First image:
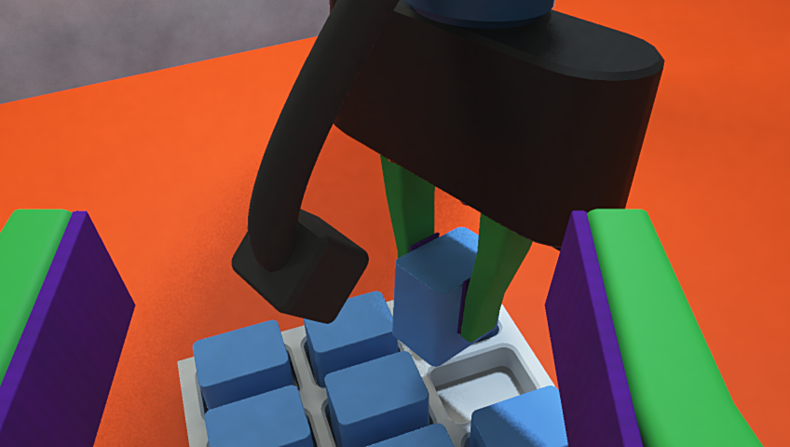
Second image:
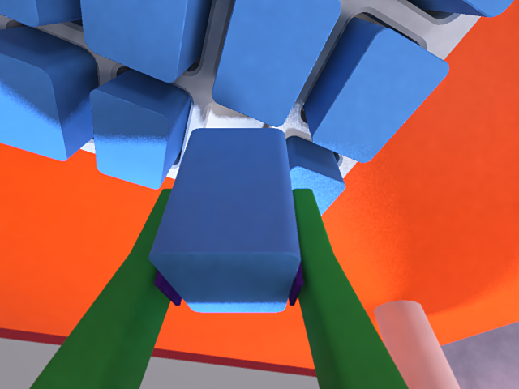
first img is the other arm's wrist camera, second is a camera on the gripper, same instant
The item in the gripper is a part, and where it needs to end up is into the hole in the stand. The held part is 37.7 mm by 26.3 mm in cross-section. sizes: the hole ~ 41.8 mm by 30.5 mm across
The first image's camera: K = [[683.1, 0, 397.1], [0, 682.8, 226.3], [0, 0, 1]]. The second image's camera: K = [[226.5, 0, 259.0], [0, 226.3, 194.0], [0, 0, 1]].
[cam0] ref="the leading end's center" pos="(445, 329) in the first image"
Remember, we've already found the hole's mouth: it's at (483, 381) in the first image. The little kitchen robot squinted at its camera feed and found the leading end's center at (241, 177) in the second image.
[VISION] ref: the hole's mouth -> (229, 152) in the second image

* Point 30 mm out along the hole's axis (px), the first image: (487, 337)
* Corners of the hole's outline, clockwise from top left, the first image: (426, 368), (510, 342), (542, 394), (453, 424)
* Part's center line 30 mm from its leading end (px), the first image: (451, 271)
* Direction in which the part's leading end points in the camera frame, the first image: [-0.04, 0.82, 0.57]
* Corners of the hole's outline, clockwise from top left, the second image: (209, 101), (274, 128), (243, 191), (190, 173)
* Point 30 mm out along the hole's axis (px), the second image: (218, 193)
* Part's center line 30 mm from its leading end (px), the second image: (235, 264)
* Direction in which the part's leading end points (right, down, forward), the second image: [0.00, -0.76, 0.65]
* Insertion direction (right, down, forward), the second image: [0.04, -0.67, 0.74]
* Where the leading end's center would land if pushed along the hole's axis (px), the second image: (249, 126)
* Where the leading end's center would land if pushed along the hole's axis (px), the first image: (443, 384)
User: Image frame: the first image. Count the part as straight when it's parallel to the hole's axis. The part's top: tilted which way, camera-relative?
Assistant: Away from the camera.
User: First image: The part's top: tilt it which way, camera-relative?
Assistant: Toward the camera.
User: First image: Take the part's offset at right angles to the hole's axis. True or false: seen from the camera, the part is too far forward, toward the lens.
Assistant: True
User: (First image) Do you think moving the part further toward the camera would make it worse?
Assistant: Yes
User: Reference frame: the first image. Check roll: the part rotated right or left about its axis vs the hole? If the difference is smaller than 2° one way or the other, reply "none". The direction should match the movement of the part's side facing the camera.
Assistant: Right
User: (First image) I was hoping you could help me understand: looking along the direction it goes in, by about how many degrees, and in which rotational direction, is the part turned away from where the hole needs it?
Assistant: 22.2° counterclockwise
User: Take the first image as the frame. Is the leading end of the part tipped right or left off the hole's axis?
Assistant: Left
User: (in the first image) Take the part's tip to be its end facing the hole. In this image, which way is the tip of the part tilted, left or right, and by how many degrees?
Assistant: Left, 2.9 degrees
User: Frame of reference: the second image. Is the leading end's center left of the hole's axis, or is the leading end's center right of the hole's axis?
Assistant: Right
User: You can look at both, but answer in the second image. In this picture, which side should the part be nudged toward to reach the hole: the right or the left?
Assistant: It should be nudged toward the left.
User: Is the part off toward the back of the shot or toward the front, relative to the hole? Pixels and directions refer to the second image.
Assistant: Toward the front
